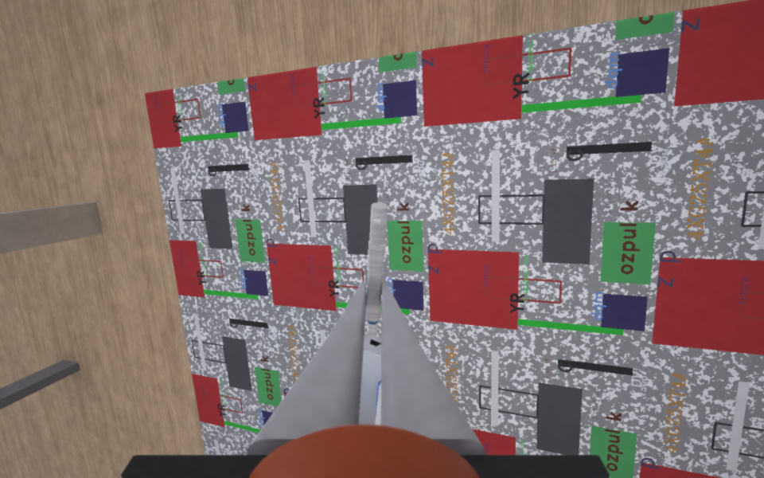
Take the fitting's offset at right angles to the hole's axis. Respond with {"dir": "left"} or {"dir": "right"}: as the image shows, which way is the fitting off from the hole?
{"dir": "left"}

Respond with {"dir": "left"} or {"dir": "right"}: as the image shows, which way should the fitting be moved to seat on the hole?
{"dir": "right"}

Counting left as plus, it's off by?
1.3 mm

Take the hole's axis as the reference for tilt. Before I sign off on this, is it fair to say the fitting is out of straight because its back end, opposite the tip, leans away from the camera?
No

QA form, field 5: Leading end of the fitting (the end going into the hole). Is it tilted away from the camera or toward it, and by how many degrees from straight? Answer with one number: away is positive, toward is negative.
2°

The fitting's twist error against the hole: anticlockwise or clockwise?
The twist error is anticlockwise.

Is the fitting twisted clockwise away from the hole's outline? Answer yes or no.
No

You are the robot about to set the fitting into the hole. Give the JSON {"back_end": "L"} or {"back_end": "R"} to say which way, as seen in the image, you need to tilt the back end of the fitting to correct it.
{"back_end": "L"}

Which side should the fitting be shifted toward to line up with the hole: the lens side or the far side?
the lens side
